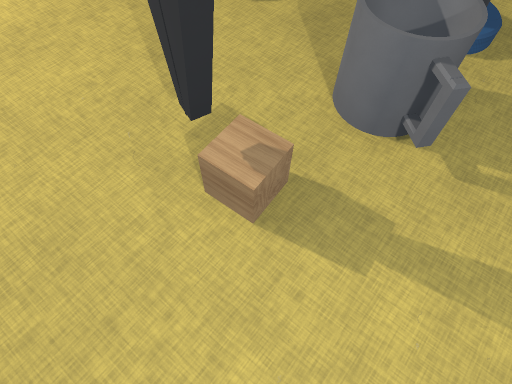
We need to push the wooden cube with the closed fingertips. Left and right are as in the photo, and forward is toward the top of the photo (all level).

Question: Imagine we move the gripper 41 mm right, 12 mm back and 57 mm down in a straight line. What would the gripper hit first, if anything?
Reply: The wooden cube
